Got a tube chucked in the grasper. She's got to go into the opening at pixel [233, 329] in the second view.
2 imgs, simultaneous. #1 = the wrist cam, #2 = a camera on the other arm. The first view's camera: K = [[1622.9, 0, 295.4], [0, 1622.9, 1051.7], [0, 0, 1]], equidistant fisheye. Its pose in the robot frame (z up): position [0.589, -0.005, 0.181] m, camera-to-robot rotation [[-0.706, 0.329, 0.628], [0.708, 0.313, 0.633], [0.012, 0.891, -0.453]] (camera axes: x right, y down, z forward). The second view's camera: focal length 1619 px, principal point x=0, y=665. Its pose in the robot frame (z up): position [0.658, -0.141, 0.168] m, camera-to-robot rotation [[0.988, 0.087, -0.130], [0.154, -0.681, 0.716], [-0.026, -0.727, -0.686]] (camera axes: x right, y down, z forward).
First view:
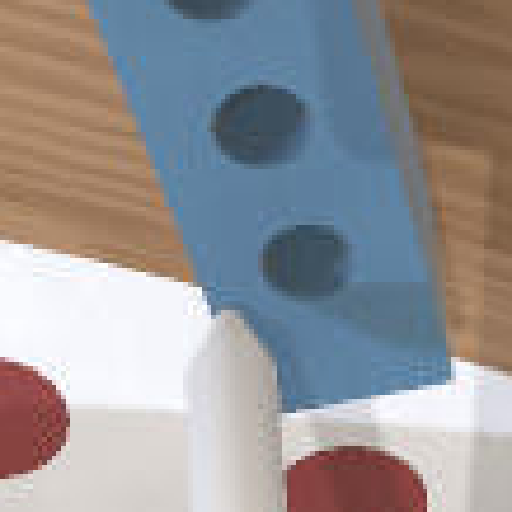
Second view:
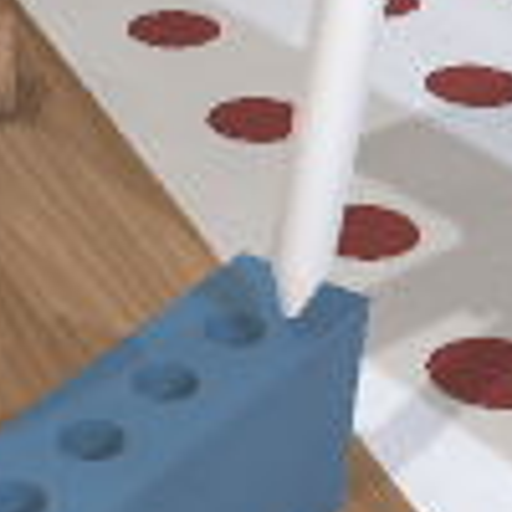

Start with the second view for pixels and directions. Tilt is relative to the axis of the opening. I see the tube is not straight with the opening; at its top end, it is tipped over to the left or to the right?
It is tipped to the right.
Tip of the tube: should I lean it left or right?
Right.
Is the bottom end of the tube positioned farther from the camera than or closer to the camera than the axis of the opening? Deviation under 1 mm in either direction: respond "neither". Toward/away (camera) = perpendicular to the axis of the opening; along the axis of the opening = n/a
closer
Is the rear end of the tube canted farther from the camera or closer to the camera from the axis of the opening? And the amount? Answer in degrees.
farther, 8°
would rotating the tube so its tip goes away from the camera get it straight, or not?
yes
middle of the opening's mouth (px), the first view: x=307, y=262
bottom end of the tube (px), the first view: x=228, y=316
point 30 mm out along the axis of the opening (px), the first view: x=313, y=453
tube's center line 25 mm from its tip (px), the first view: x=238, y=507
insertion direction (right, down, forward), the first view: [-0.01, -0.89, 0.45]
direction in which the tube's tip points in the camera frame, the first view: [-0.06, -0.95, 0.31]
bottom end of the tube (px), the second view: x=290, y=313
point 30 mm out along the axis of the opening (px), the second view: x=250, y=132
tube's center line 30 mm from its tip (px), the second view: x=331, y=98
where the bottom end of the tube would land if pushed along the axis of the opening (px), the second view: x=286, y=345
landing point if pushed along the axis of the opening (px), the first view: x=229, y=286
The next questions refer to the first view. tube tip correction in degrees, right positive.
3
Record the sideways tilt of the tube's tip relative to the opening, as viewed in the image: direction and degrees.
Left, 3°
